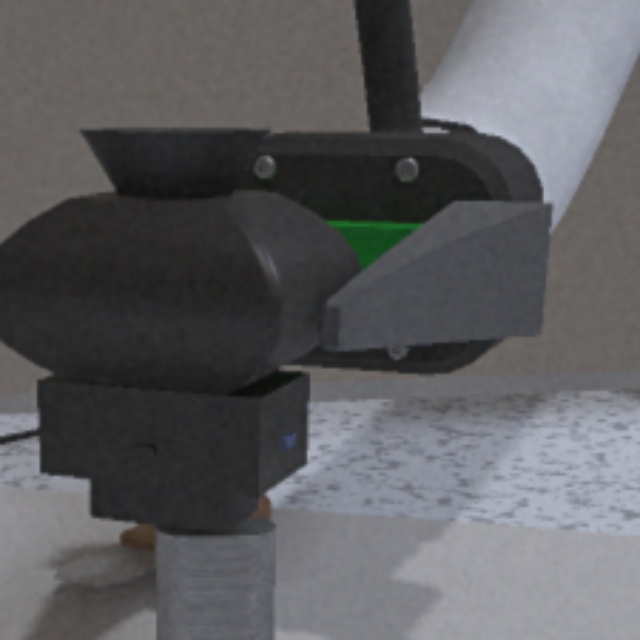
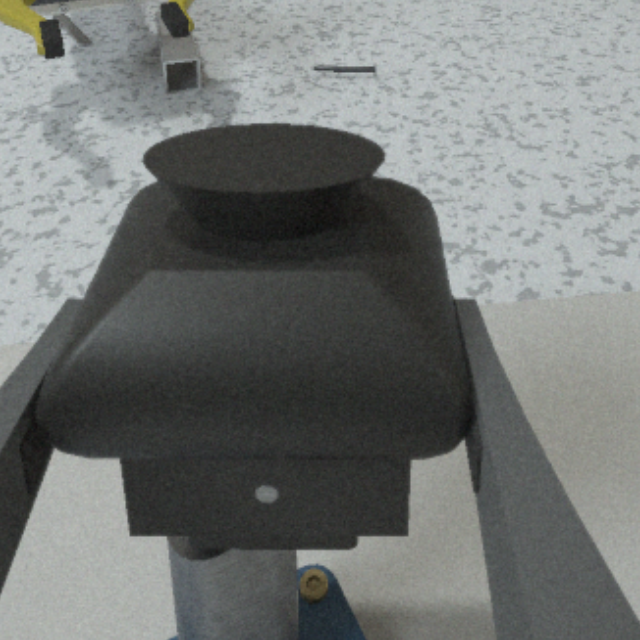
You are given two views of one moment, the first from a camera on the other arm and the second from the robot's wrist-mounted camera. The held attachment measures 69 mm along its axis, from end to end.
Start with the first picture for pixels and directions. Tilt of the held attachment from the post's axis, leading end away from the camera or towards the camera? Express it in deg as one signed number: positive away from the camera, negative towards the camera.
0
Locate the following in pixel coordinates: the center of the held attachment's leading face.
(175, 513)
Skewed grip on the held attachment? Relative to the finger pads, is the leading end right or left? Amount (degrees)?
0°
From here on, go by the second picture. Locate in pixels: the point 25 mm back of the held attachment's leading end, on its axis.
(273, 387)
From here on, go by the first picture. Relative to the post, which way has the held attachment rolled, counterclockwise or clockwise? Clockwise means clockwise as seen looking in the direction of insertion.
Clockwise
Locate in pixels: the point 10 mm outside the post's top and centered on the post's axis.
(216, 475)
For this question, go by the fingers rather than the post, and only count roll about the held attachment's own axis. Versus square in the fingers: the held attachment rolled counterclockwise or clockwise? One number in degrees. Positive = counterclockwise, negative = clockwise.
0
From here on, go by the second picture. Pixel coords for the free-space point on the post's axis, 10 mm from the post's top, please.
(229, 466)
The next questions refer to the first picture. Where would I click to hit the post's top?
(216, 526)
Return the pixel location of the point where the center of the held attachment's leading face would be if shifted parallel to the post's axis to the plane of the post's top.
(175, 522)
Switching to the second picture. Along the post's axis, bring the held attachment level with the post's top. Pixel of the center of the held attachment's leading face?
(278, 504)
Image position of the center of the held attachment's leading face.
(278, 496)
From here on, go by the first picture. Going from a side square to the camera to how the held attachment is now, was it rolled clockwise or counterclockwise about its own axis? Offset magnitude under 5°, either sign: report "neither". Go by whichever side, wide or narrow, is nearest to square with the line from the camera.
Clockwise
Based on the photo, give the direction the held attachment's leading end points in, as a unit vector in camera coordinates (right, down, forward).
[0.01, 0.93, 0.38]
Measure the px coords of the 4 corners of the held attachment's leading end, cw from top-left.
(87, 517), (129, 493), (261, 508), (225, 534)
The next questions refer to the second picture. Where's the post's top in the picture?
(231, 507)
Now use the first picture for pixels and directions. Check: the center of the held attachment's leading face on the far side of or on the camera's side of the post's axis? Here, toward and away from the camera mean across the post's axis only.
Far side
